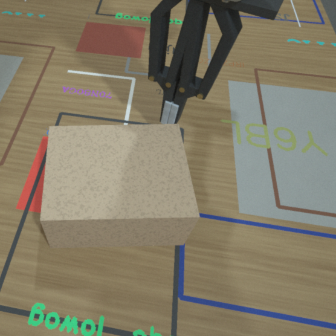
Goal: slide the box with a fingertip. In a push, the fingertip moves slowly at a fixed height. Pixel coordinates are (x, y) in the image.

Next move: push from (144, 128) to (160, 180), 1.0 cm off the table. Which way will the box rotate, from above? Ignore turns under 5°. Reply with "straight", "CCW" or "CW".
CW
